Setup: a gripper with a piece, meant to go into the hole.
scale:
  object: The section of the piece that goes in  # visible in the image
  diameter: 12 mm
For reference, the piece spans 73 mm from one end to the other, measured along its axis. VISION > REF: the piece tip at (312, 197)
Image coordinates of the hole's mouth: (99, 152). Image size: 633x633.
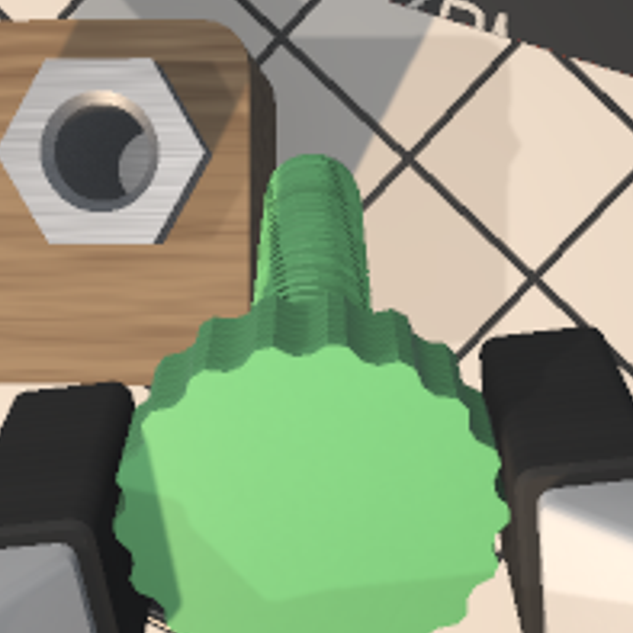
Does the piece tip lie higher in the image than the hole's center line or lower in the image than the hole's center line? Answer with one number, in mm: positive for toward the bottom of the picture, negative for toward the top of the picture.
6

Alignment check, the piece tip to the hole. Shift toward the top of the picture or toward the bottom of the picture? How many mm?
up, 6 mm

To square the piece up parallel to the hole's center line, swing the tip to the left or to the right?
right

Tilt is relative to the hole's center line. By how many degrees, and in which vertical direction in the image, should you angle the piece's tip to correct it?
20° down

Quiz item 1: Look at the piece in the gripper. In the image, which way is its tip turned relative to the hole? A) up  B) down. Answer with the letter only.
A

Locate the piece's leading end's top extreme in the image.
(312, 152)

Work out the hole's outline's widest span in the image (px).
99 px

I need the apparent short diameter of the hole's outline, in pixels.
95 px

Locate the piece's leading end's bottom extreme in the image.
(312, 241)

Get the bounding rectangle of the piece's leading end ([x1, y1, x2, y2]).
[266, 153, 359, 241]

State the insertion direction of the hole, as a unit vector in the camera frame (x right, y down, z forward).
[0.05, -0.11, 0.99]

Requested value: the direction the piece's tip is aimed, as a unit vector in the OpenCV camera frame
[0.00, -0.45, 0.89]

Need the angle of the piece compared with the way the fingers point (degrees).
0°

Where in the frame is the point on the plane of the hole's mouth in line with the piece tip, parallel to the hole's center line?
(316, 200)

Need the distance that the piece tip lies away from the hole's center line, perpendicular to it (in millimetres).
30 mm
